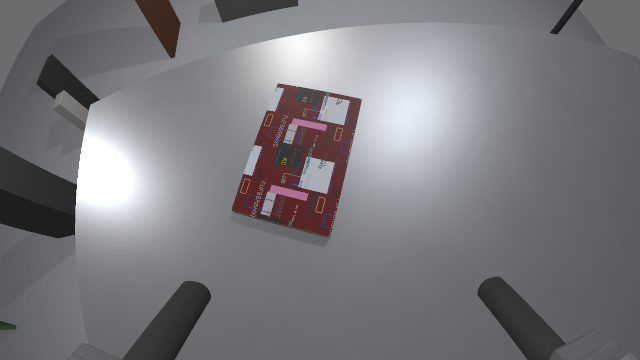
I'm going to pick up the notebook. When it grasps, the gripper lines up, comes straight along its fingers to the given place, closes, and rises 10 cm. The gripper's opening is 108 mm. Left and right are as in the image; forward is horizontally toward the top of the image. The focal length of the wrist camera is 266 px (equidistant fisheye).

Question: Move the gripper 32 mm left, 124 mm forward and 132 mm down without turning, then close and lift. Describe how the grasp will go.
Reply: It's held firmly, and lifts cleanly.
